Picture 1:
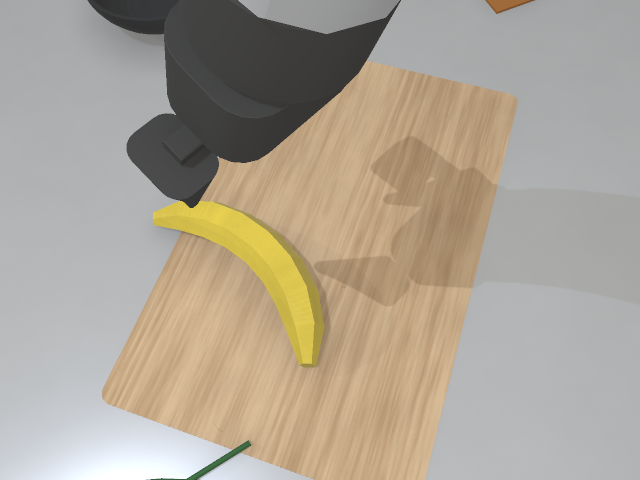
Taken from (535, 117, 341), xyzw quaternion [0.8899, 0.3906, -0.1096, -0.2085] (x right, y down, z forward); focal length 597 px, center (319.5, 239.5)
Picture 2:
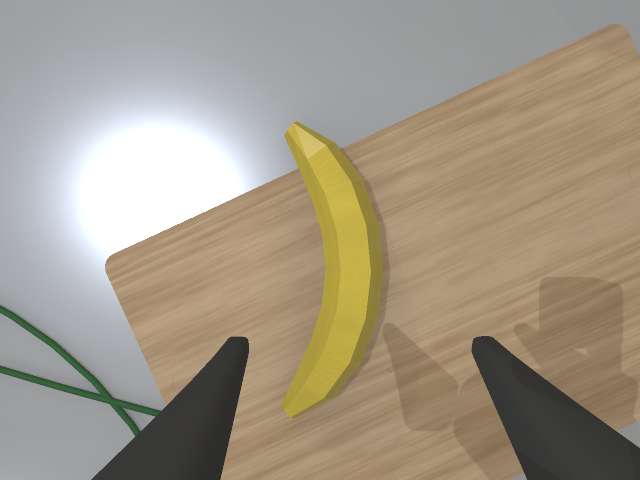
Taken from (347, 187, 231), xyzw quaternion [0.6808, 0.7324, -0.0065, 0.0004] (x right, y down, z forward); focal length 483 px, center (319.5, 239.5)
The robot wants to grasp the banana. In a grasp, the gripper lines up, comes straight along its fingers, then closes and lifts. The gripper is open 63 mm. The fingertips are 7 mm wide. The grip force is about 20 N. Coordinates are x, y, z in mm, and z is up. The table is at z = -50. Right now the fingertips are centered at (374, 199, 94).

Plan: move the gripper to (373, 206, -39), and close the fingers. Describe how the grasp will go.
It's held firmly, and lifts cleanly.

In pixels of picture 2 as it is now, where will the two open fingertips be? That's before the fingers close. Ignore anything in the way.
(297, 293) and (410, 293)

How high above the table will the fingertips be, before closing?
11 mm

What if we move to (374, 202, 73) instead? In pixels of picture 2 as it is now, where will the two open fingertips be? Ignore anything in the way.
(266, 332) and (459, 332)

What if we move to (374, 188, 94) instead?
(208, 342) and (431, 342)

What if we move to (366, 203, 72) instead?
(273, 308) and (465, 307)

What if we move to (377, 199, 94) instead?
(248, 354) and (471, 353)

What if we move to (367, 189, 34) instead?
(248, 295) and (403, 294)

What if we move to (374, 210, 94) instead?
(287, 348) and (511, 348)

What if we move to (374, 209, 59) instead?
(292, 326) and (469, 326)

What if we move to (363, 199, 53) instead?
(268, 290) and (439, 290)
